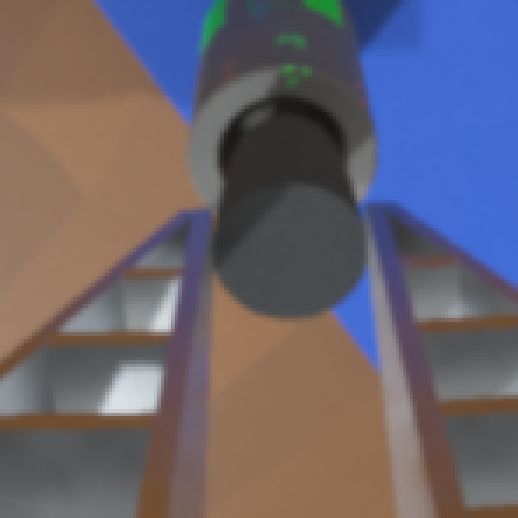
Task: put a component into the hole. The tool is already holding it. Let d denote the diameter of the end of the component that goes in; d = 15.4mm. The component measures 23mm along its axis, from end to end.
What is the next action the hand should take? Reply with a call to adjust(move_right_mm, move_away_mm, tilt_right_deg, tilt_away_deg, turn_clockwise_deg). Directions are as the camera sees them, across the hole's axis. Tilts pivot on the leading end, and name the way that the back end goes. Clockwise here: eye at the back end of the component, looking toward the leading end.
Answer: adjust(-0.2, -0.1, 0, 0, 0)

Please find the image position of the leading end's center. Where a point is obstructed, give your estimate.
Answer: [285, 161]

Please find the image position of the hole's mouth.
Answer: [283, 156]

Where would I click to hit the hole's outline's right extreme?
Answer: [349, 154]

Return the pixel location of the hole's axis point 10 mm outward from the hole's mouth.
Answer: [284, 193]

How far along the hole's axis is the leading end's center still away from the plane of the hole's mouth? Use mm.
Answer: 1 mm

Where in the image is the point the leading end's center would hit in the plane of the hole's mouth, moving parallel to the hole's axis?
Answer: [285, 157]

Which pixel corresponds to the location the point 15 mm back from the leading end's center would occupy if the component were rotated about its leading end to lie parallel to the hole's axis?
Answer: [287, 219]

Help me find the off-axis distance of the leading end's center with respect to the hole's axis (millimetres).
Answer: 0
